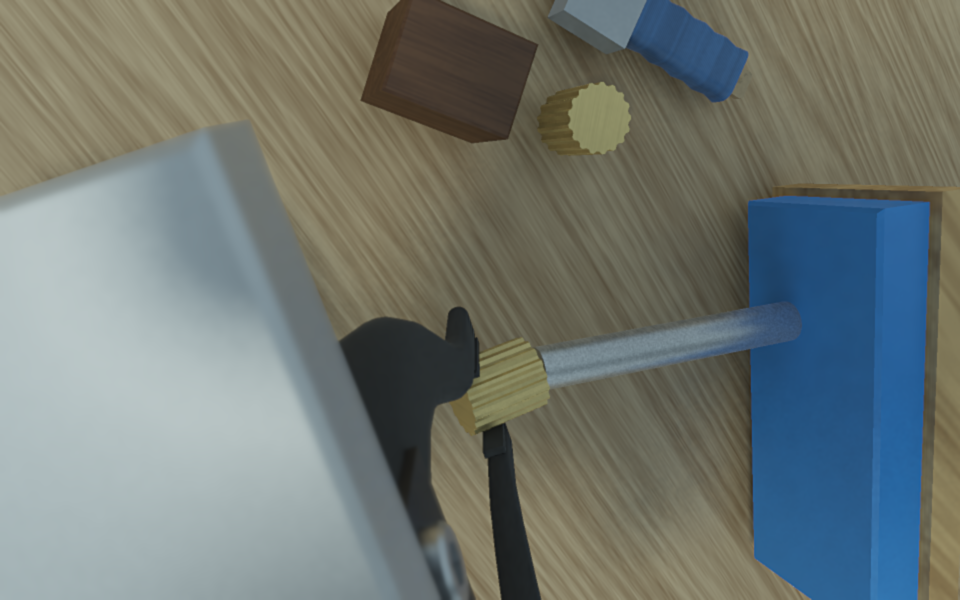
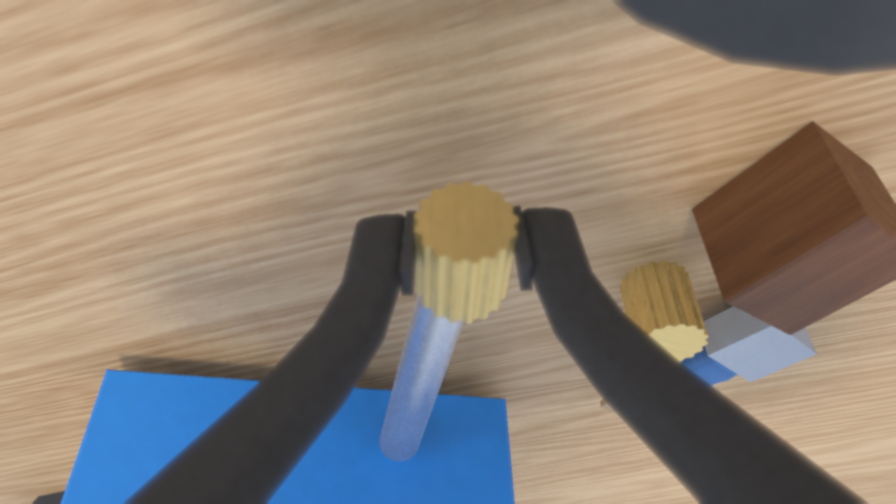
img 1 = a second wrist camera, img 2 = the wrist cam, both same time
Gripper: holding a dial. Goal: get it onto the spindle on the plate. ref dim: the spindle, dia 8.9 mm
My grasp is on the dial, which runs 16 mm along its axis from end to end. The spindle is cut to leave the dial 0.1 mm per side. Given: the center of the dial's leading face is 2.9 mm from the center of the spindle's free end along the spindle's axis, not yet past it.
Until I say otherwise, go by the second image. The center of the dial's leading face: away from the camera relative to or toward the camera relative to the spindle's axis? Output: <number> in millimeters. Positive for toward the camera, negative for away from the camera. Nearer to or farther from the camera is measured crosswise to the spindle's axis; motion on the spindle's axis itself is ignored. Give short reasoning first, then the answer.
The second image: leading end at (461, 283), spindle at (450, 276)
The first image: leading end at (530, 371), spindle at (537, 369)
Let g be the gap along the axis, d the offset away from the second image's camera, and s the offset to the right in the second image
s ≈ 1.9 mm
In the second image it looks -0.6 mm out along the axis: 0.64 g + 0.77 d - 0.01 s = -0.6
In the first image it looks 1.4 mm out along the axis: 0.93 g + 0.3 d - 0.2 s = 1.4
Solving: g = 2.9 mm, d = -3.2 mm
Final answer: 3.2
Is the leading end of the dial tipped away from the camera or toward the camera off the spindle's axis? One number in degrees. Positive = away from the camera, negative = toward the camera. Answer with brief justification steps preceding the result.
If it were straight, the dial would be seen about 40° from end-on
It's seen about 33° from end-on
Its tail end leans 40 - 33 = 7° toward the camera, so its leading end points away from the camera
Final answer: 7
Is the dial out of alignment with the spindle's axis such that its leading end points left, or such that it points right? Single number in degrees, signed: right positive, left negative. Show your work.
Leading end at (461, 283)
10 mm back along its center line: (464, 245)
If it were straight, that would be at (475, 241)
The difference has a component of 9.3 px left
At about 7.01 px/mm, that's 9.3 / 7.01 = 1.3 mm
Its tail end leans asin(1.3 / 10) = 7° that way, so its leading end points right
Final answer: 7
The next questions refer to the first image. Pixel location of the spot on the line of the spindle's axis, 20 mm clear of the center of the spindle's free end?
(442, 387)
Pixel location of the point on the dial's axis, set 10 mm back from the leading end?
(485, 389)
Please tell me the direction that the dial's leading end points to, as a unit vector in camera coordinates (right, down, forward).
[0.88, -0.32, 0.34]
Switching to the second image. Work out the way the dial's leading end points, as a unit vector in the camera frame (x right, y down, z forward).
[-0.02, 0.58, 0.81]
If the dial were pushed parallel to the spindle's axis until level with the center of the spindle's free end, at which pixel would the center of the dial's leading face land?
(457, 294)
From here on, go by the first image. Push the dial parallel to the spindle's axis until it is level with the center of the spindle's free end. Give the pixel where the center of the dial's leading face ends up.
(544, 368)
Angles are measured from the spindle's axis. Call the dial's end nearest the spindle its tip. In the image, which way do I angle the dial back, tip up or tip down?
Tip down
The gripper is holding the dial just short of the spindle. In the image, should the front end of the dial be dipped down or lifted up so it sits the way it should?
down
